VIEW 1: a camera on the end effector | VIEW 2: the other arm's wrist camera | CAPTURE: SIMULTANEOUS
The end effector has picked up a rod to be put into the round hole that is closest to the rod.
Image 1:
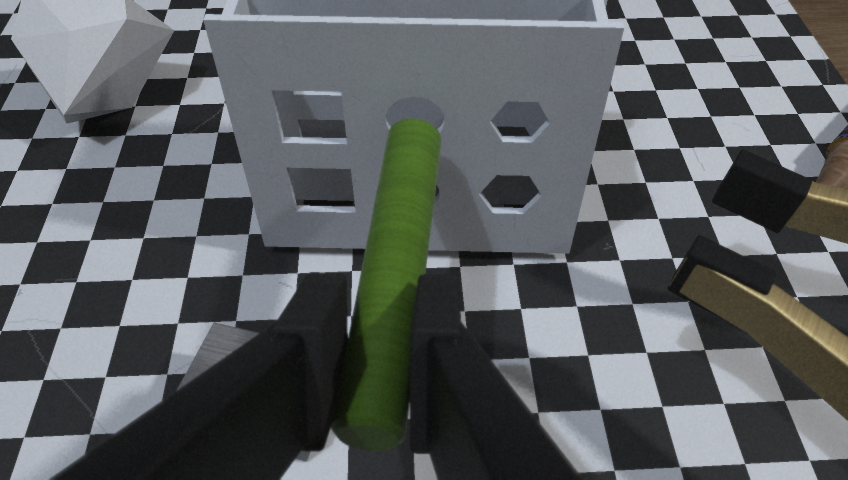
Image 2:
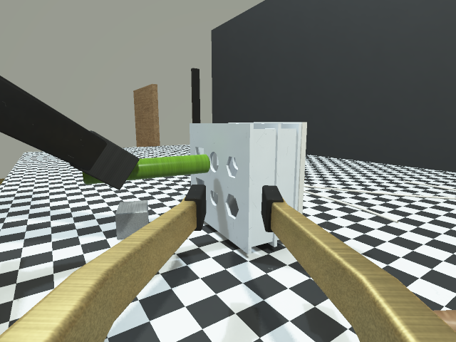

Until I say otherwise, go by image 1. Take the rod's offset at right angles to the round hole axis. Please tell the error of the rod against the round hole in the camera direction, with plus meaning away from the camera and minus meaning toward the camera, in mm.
+1 mm
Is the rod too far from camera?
Yes
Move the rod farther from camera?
No
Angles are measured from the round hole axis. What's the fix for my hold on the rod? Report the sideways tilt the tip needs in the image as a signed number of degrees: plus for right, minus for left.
-4°
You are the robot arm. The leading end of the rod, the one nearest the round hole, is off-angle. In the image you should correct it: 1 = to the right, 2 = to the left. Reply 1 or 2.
2
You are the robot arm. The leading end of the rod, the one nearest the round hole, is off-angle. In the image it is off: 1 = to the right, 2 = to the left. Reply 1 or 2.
1
